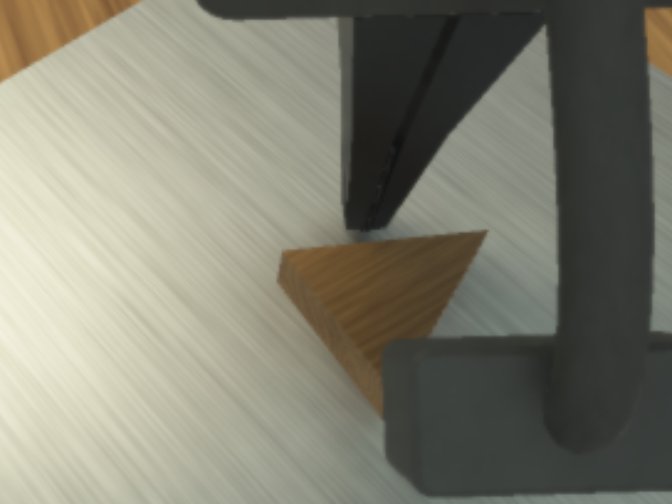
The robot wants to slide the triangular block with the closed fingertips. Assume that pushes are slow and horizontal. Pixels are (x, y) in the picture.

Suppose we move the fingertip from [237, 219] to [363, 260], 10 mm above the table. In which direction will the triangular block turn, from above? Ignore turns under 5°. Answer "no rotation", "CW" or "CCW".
no rotation
